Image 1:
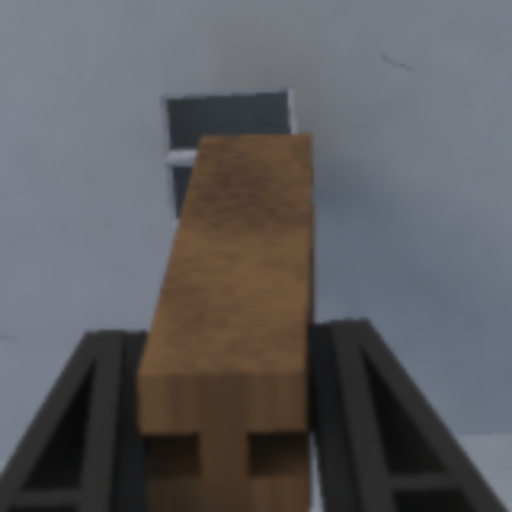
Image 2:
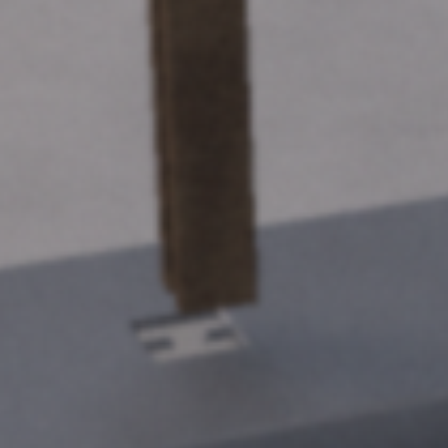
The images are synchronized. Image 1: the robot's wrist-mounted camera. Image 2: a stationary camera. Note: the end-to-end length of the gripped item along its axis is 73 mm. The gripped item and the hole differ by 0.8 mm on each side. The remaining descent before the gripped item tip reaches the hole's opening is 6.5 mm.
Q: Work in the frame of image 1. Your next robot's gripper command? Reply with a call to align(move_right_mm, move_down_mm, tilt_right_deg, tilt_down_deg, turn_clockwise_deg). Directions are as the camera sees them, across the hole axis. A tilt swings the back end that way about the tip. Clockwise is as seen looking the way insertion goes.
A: align(-3.0, -1.7, 0, 0, -2)
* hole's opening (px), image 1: (231, 156)
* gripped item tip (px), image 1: (258, 189)
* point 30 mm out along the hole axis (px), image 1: (214, 232)
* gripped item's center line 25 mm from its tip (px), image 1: (249, 257)
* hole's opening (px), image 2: (187, 333)
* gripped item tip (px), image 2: (209, 293)
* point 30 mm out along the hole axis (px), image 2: (177, 135)
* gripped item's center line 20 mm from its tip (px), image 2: (204, 161)
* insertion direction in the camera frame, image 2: [-0.04, 0.89, 0.45]
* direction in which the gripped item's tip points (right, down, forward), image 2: [-0.05, 0.89, 0.45]
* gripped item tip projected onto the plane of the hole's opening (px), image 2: (212, 335)
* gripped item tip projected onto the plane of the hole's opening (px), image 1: (260, 174)
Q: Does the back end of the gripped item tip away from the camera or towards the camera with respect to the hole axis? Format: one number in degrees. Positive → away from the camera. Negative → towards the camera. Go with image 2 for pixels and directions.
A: 0
